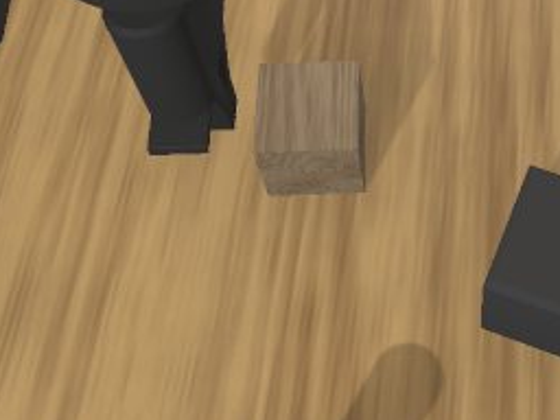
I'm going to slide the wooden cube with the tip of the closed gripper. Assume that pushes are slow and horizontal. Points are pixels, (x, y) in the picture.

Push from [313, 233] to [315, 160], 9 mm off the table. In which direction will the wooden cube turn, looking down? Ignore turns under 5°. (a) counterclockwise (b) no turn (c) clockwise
b
